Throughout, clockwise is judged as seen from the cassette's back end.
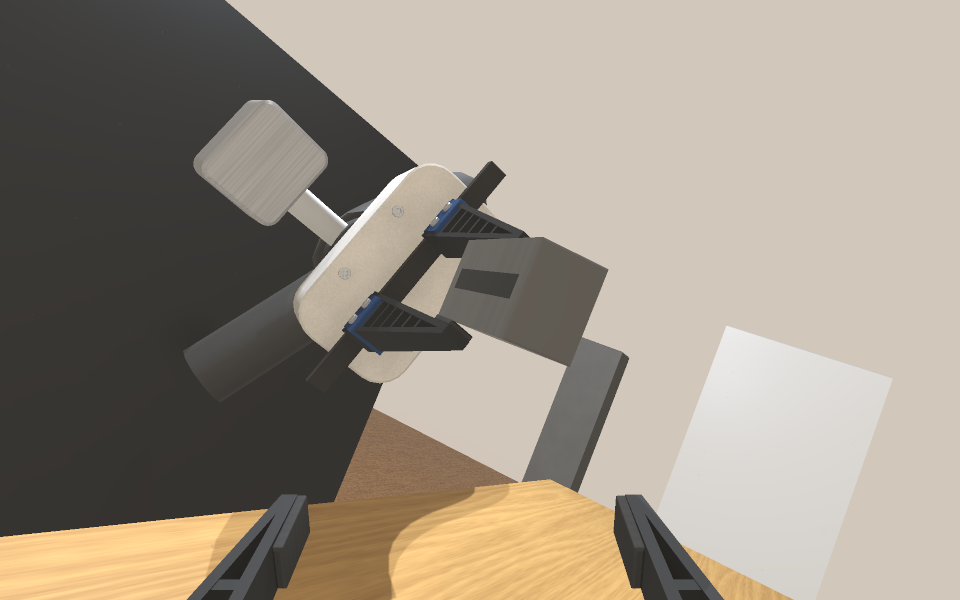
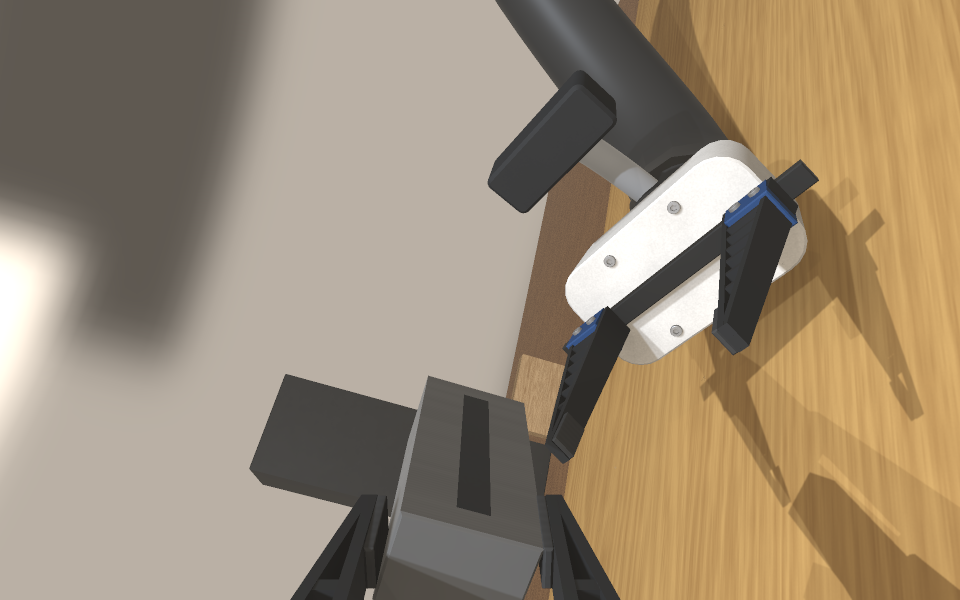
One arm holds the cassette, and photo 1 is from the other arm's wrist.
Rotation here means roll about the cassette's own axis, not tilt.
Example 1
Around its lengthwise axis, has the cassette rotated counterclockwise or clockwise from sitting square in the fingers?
clockwise

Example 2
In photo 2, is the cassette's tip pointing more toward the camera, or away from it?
away
